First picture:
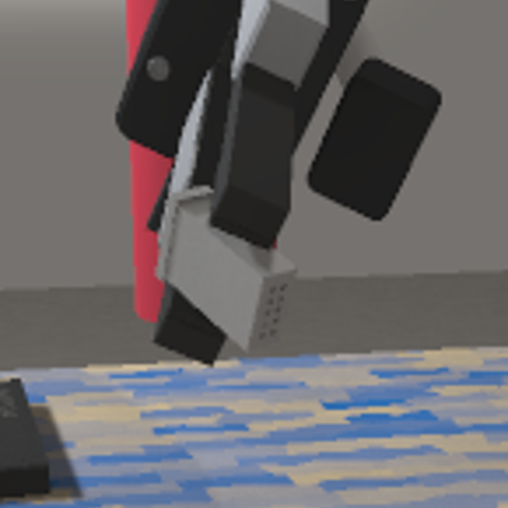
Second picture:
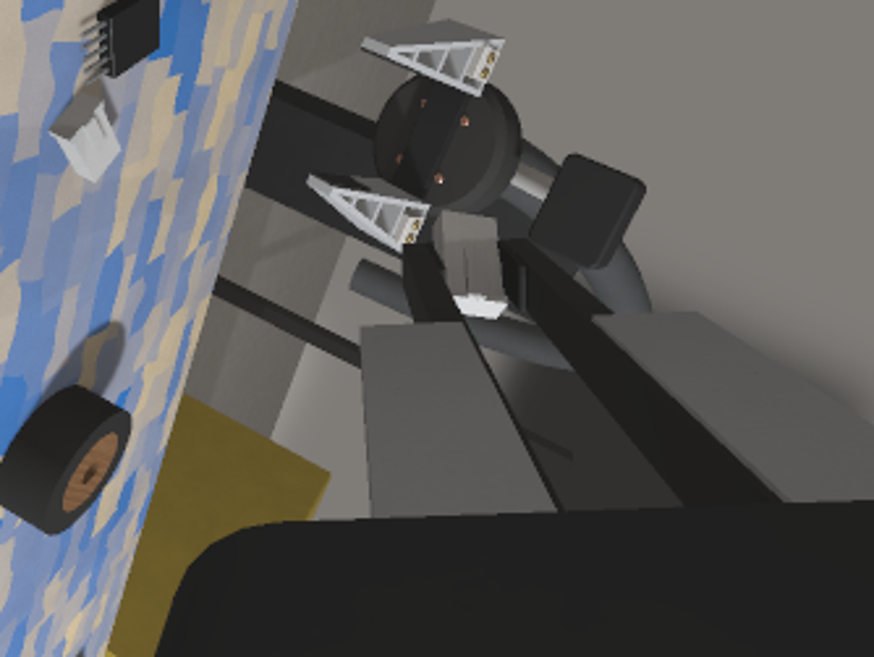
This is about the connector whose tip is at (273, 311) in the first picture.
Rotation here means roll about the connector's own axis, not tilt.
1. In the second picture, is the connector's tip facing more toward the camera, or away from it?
away
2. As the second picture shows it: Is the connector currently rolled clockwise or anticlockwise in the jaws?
clockwise
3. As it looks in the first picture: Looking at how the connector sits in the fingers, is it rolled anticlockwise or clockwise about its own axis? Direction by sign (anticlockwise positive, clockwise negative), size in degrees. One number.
14
